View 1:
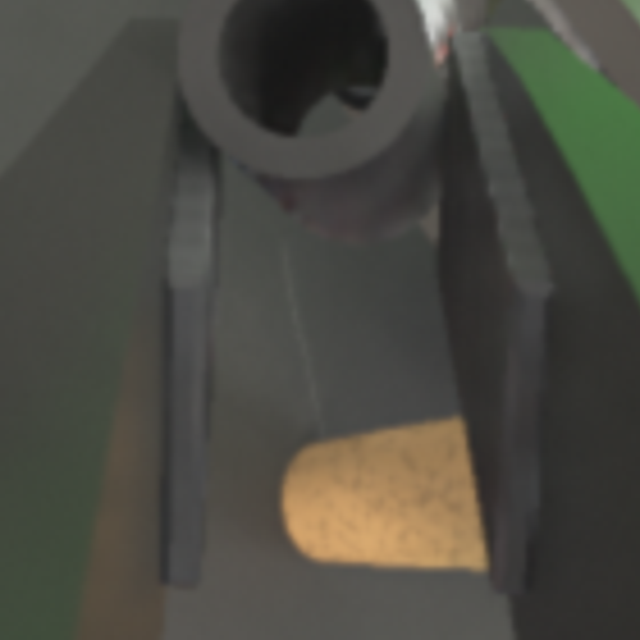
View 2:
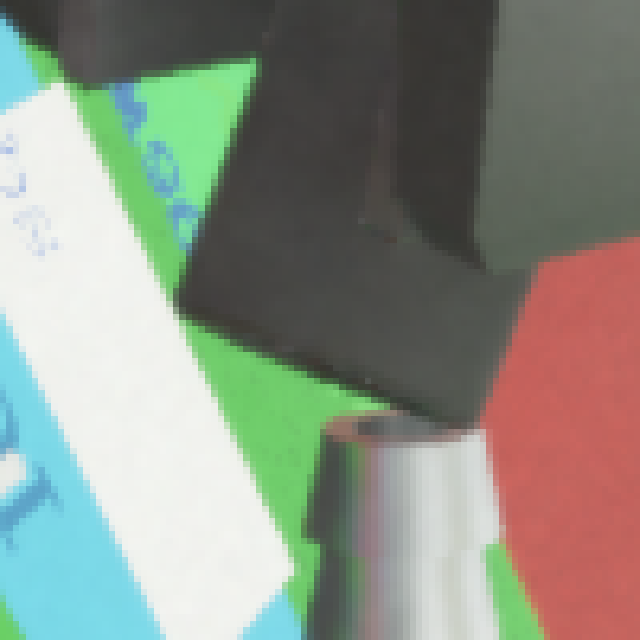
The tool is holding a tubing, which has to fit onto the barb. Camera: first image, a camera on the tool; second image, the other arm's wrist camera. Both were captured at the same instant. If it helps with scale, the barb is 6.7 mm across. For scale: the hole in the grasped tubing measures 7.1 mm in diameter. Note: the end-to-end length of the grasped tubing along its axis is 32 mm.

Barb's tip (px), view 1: (367, 67)
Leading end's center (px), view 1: (359, 150)
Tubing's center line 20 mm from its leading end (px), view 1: (327, 95)
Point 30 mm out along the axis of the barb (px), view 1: (228, 255)
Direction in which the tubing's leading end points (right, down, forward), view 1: [0.10, 0.12, 0.99]
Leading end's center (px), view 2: (322, 372)
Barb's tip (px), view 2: (401, 426)
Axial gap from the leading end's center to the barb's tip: 2 mm
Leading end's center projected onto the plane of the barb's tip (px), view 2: (322, 450)
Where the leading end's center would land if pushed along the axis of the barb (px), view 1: (368, 136)
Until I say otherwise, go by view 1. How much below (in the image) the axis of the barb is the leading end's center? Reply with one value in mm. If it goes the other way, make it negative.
4
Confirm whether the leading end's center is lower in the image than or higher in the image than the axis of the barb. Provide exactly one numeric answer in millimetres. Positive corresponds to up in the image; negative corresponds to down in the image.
-4
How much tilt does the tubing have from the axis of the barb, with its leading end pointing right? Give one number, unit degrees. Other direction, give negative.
-6
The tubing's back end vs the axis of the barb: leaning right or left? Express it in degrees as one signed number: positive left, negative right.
-6
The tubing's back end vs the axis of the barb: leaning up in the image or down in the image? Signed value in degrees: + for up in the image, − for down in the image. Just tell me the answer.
25
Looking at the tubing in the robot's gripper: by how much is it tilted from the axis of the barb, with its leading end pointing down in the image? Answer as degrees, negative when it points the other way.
25
